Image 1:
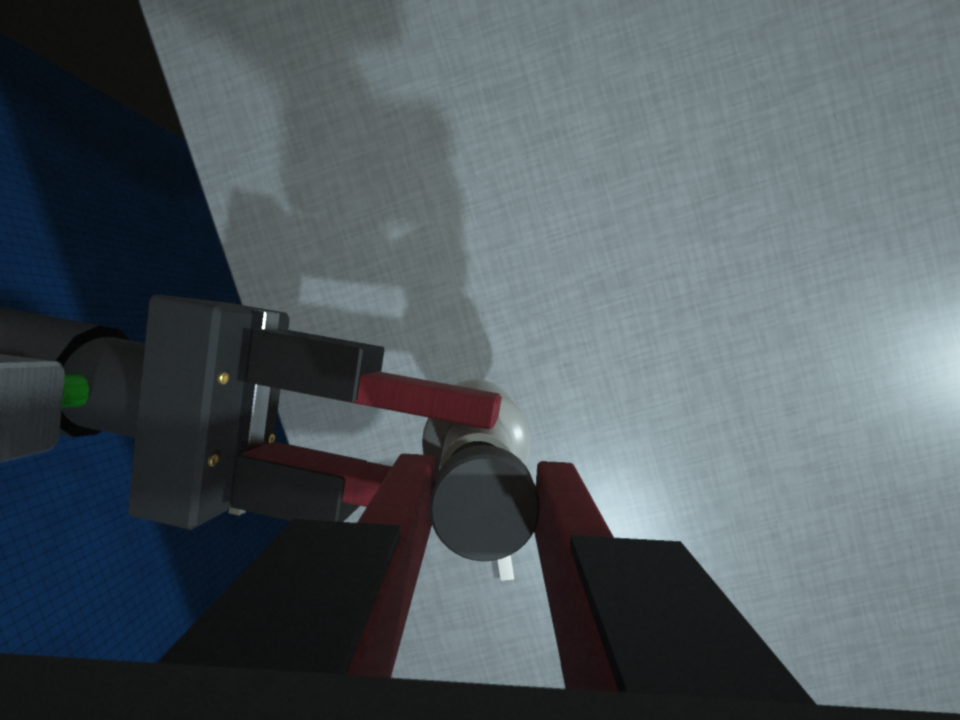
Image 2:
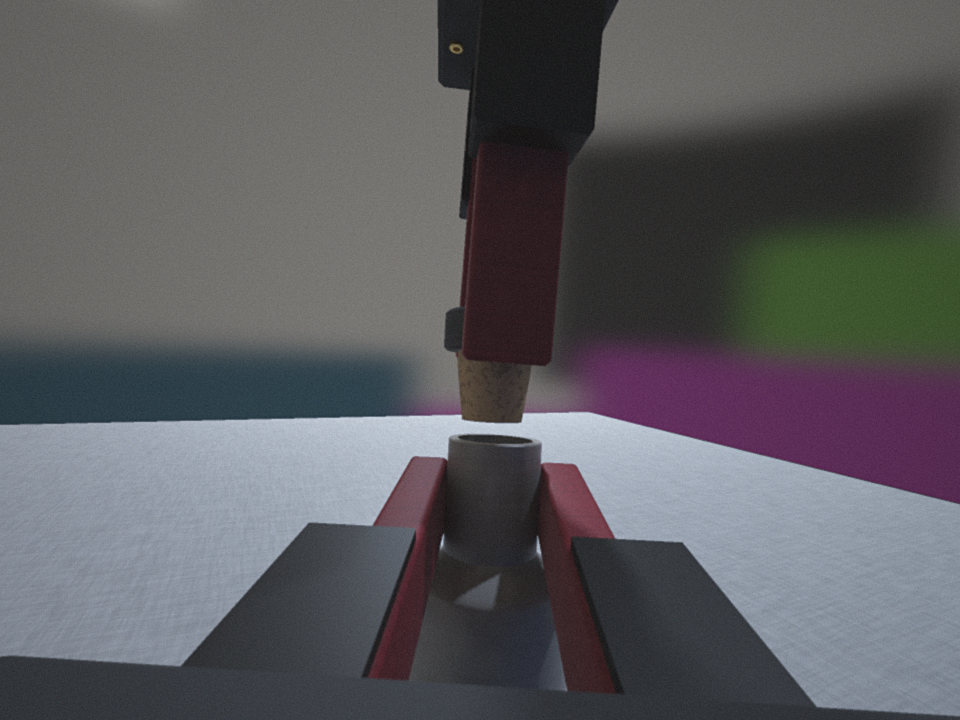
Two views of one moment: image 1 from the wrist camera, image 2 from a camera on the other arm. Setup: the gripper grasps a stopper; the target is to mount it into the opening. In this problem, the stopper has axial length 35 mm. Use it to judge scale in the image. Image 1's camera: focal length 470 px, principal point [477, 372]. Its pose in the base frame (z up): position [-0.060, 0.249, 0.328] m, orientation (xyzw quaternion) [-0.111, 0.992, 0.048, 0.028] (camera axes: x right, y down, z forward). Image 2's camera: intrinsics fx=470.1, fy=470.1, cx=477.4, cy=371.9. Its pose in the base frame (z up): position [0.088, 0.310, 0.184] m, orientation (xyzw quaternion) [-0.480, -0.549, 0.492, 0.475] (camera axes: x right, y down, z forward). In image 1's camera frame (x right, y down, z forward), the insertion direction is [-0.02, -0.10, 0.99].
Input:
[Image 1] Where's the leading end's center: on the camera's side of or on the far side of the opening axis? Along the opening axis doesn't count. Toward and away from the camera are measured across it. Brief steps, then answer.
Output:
Image 1: leading end at [481, 473], opening at [478, 471]
Image 2: leading end at [491, 420], opening at [495, 438]
Let g be the gap along the axis, d the offset away from image 1's camera, and s the offset to the right in image 1
s ≈ 1.4 mm
In image 1 it looks 0.7 mm out along the axis: 0.31 g + 0.95 d - 0.01 s = 0.7
In image 2 it looks 5.8 mm out along the axis: 0.99 g + 0.03 d + 0.11 s = 5.8
Solving: g = 5.7 mm, d = -1.1 mm
Answer: camera's side
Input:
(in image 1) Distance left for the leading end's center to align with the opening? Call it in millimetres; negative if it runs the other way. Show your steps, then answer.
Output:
Leading end at [481, 473], opening at [478, 471]
Gap along the axis ≈ 5.7 mm
Pushed straight in, it lands at [481, 468]
Its miss has a component of 3.8 px right
Scale that way ≈ 2.62 px/mm
Offset = 3.8 / 2.62 = 1.5 mm
Answer: 1.5
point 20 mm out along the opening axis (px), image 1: [479, 490]
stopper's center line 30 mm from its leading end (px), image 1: [484, 504]
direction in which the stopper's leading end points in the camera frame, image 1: [-0.02, -0.10, 0.99]
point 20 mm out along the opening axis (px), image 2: [498, 376]
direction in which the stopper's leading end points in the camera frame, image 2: [-0.05, 1.00, -0.02]
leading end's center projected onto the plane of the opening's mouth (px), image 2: [490, 438]
